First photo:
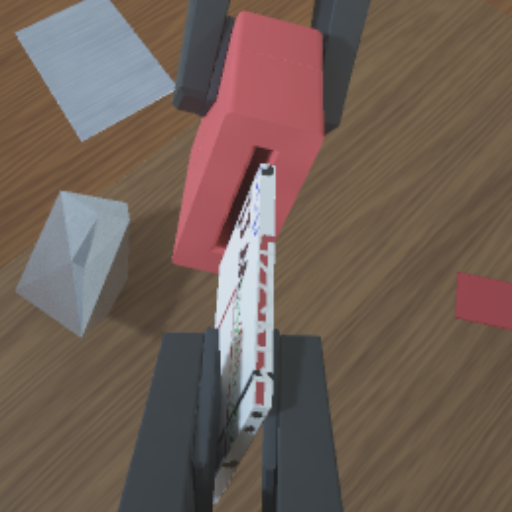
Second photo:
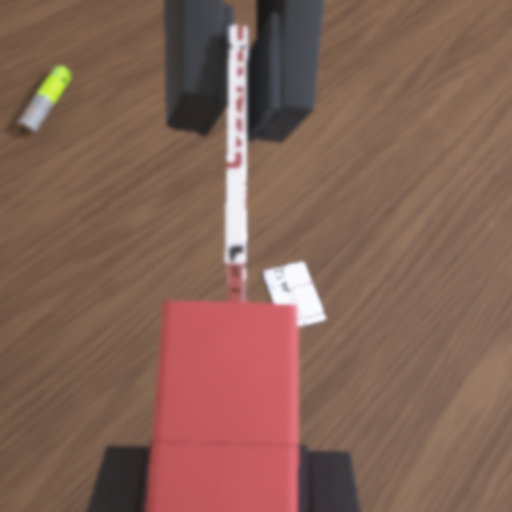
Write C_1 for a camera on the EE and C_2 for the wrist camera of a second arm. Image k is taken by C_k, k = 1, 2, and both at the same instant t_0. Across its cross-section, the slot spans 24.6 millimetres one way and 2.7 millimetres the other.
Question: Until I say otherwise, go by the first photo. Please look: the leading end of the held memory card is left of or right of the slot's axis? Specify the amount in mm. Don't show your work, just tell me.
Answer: 0.7 mm right

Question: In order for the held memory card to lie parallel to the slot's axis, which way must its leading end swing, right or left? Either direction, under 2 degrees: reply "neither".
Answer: neither

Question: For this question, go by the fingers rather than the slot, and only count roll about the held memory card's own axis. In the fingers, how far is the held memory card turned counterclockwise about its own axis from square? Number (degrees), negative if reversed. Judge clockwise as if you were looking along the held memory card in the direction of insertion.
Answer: -15

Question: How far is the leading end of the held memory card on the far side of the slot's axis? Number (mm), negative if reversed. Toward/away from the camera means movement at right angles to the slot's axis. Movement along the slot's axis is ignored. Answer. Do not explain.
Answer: -3.3
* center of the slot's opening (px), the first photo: (242, 204)
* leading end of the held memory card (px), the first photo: (246, 217)
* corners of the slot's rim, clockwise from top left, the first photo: (256, 149), (273, 153), (230, 253), (214, 249)
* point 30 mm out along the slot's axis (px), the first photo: (224, 406)
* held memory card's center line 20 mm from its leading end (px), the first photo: (239, 351)
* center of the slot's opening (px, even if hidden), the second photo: (235, 332)
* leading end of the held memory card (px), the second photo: (236, 287)
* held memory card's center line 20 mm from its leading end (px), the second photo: (238, 143)
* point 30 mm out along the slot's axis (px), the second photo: (243, 121)
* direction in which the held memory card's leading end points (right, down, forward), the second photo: [0.00, 0.88, -0.47]
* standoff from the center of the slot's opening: 4.9 mm
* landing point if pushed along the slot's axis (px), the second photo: (234, 327)
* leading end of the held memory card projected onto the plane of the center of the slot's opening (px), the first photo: (248, 190)
